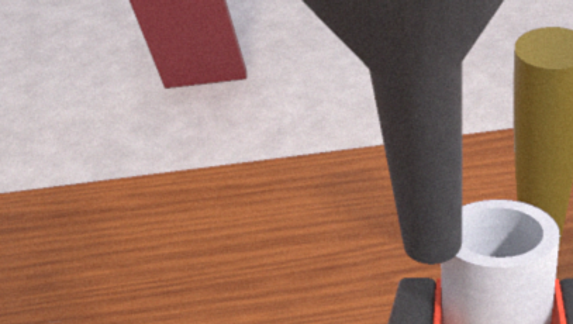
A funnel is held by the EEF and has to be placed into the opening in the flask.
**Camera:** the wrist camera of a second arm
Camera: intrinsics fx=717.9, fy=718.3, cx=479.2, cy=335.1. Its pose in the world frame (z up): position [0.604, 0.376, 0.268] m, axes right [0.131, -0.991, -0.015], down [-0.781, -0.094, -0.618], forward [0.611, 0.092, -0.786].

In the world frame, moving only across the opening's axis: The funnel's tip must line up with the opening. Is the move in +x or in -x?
+x
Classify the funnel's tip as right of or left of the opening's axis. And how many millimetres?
Left, 13.1 mm
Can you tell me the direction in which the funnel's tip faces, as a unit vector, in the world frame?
[0.02, 0.00, -1.00]
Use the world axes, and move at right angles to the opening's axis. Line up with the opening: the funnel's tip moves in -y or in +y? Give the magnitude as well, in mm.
-y, 12.0 mm
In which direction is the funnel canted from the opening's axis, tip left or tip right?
Right
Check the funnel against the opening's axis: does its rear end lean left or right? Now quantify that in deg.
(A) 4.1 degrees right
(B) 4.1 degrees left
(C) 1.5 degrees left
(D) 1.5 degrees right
C
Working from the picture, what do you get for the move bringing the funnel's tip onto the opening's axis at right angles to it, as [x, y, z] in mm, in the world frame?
[8.1, -12.0, -1.4]
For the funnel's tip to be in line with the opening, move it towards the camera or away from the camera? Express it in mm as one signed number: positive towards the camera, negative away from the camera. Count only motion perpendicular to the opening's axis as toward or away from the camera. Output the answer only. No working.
-6.3
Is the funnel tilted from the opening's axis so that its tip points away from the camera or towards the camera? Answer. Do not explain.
Away
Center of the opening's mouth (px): [499, 231]
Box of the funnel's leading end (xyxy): [403, 222, 462, 264]
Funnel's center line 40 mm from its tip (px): [414, 50]
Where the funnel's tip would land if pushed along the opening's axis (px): [433, 250]
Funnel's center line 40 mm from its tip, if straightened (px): [423, 27]
